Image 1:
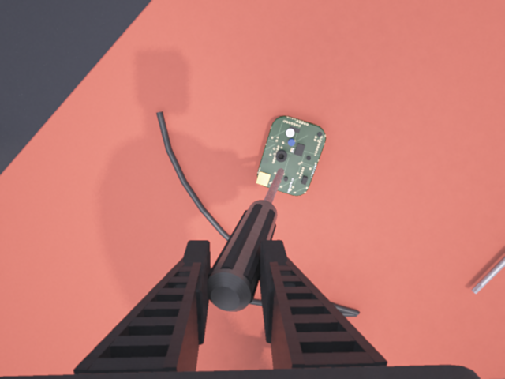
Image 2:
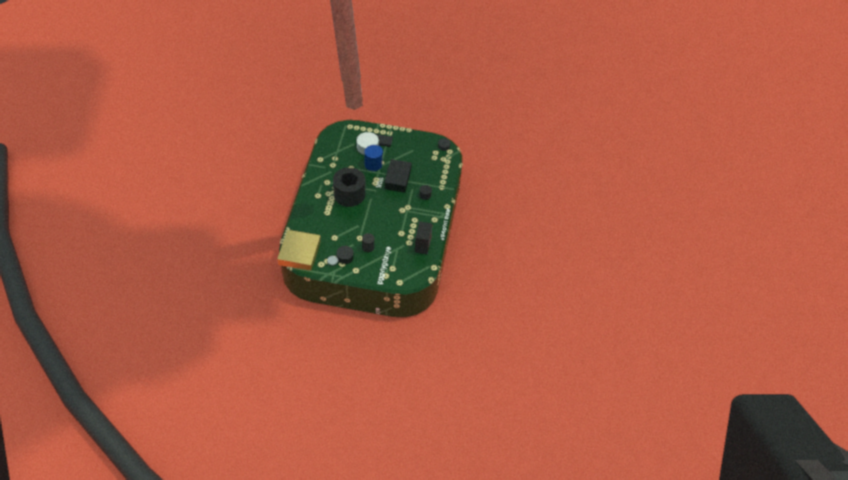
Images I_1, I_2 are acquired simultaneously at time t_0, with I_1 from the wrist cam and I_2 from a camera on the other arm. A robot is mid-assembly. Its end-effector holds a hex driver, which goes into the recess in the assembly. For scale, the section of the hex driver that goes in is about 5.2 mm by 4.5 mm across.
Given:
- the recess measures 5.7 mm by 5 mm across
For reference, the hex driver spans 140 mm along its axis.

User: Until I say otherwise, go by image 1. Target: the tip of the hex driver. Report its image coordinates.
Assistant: (281, 171)
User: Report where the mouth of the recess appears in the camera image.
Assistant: (281, 156)
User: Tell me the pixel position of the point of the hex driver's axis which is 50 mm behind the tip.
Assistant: (270, 195)
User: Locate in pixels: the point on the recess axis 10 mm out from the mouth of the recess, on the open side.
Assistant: (280, 158)
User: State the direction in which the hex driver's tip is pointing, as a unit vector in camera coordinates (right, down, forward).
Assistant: [0.21, -0.34, 0.92]
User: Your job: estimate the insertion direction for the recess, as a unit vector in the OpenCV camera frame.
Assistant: [0.14, -0.29, 0.95]
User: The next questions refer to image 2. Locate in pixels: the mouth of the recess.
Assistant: (349, 179)
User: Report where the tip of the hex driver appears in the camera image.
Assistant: (354, 103)
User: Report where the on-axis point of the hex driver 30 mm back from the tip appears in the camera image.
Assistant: (343, 19)
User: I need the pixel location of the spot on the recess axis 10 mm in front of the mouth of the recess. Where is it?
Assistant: (348, 157)
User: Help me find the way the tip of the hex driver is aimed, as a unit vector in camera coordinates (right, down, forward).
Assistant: [0.02, 0.55, 0.84]
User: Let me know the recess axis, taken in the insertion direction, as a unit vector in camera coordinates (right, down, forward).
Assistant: [-0.05, 0.60, 0.80]
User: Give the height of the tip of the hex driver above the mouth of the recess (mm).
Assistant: 35.6 mm
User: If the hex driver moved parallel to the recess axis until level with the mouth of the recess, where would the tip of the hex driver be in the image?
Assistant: (355, 189)
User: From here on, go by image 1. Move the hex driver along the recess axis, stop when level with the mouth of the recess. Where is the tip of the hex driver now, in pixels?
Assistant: (283, 161)
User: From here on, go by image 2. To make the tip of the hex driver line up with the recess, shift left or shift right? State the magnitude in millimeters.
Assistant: Left, 1.9 mm
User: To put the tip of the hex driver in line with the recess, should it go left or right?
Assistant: Left
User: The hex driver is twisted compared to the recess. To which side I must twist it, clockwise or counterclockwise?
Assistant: Clockwise
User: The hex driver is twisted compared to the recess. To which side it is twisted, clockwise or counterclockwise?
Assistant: Counterclockwise
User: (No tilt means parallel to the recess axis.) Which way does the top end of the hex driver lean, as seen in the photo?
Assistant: Left
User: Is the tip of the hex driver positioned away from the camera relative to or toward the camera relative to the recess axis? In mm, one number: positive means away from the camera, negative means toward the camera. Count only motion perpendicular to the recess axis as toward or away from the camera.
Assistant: -4.1
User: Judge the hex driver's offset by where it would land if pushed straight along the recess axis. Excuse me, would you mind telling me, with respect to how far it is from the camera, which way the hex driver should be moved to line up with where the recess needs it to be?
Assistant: Farther from the camera
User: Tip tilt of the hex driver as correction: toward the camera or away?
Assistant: As correction, the tip should be tilted 3.6° toward the camera.
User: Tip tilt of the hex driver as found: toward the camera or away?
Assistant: As found, the tip is tilted 3.6° away from the camera.
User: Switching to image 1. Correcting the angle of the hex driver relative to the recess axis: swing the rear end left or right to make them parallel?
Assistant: Right
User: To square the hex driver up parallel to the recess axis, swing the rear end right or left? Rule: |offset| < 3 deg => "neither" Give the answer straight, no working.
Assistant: Right
